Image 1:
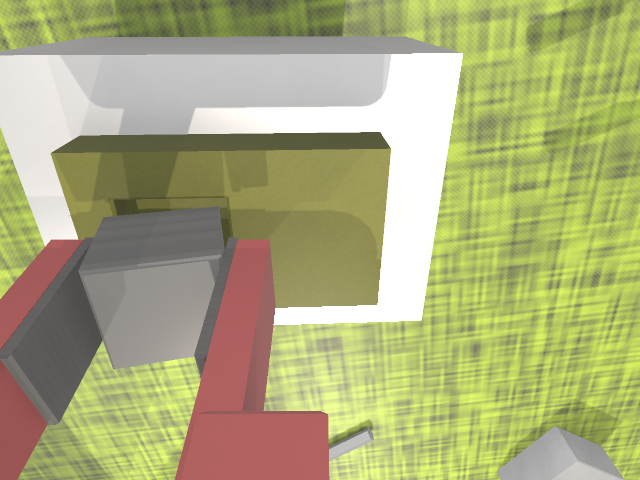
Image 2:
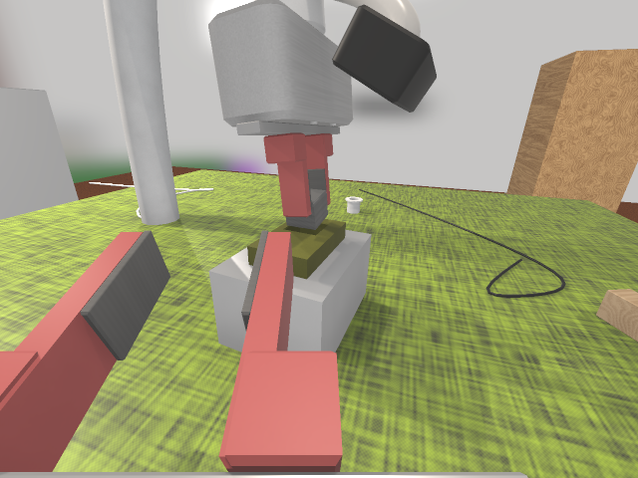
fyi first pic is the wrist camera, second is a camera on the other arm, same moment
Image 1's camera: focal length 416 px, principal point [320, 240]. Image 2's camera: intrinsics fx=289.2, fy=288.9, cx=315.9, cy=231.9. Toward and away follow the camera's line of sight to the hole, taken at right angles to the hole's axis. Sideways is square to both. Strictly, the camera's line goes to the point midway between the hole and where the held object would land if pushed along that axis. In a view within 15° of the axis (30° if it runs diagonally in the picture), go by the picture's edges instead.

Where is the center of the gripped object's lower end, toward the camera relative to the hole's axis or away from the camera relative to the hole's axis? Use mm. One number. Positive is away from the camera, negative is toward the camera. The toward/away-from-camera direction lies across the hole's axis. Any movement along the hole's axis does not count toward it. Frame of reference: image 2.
0
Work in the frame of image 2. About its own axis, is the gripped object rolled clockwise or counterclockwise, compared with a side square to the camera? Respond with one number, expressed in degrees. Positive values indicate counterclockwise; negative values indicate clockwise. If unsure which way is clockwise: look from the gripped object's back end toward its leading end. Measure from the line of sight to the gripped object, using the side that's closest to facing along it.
-27.9
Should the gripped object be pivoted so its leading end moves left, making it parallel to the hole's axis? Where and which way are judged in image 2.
yes
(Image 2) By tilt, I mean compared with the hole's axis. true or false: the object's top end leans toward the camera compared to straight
true
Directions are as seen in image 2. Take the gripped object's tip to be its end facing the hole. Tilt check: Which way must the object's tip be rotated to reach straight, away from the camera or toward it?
The tip must be rotated 9.0° toward the camera.
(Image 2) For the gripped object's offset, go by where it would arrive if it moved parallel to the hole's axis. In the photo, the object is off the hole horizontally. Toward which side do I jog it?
The left side
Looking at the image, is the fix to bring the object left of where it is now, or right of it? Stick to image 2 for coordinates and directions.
The fix is to bring it left.
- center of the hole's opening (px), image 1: [178, 248]
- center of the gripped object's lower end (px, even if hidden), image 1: [172, 256]
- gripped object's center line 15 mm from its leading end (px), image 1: [167, 295]
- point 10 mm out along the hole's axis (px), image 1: [167, 270]
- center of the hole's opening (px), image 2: [307, 226]
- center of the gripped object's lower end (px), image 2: [307, 220]
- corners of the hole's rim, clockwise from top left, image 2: [284, 229], [299, 219], [328, 223], [315, 234]
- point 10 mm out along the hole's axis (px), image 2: [307, 214]
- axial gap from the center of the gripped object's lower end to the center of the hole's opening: 5 mm
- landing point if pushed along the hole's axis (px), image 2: [307, 226]
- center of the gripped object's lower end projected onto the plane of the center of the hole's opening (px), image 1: [177, 245]
